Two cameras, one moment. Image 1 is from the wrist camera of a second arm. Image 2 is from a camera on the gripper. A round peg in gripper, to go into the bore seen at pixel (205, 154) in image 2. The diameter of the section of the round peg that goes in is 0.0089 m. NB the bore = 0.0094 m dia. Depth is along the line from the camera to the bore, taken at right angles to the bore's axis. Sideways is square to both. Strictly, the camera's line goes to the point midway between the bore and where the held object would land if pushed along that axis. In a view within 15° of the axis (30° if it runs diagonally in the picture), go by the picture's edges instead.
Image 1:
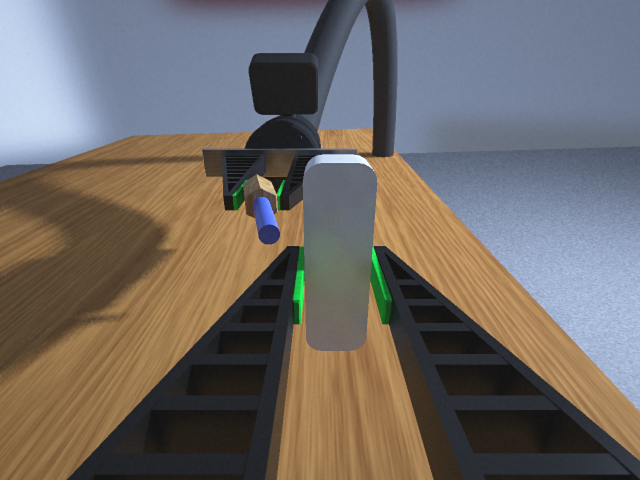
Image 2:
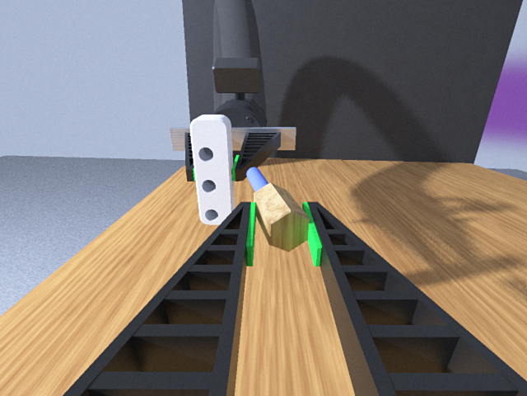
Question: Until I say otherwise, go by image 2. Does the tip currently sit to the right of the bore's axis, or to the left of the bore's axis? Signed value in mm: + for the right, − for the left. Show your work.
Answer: Tip at [253, 174], bore at [205, 154]
Gap along the axis ≈ 5.8 mm
Pushed straight in, it lands at [253, 171]
Its miss has a component of 50.7 px to the right
Scale that way ≈ 1.58 px/mm
Offset = 50.7 / 1.58 = 32.1 mm
Final answer: 32.1
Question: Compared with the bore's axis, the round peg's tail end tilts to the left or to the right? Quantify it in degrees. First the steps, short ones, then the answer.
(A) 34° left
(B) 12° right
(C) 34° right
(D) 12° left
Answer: Tip at [253, 174]
50 mm back along its center line: [274, 207]
If it were straight, that would be at [249, 209]
The difference has a component of 22.7 px to the right
At about 2.12 px/mm, that's 22.7 / 2.12 = 10.7 mm
Its tail end leans asin(10.7 / 50) = 12° that way, so its tip points to the left
Final answer: B
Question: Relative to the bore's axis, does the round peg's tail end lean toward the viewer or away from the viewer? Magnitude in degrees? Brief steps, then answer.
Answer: Tip at [253, 174]
50 mm back along its center line: [274, 207]
If it were straight, that would be at [249, 209]
The difference has a component of 9.7 px toward the viewer
At about 1.97 px/mm, that's 9.7 / 1.97 = 4.9 mm
Its tail end leans asin(4.9 / 50) = 6° that way, so its tip points away from the viewer
Final answer: 6° toward
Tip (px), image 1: [269, 234]
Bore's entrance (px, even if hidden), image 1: [344, 213]
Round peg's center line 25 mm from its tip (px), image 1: [264, 215]
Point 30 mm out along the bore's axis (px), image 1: [340, 192]
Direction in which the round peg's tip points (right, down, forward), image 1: [0.24, 0.39, -0.89]
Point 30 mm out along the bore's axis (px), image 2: [194, 169]
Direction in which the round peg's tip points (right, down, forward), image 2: [-0.23, -0.39, 0.89]
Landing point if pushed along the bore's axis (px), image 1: [267, 240]
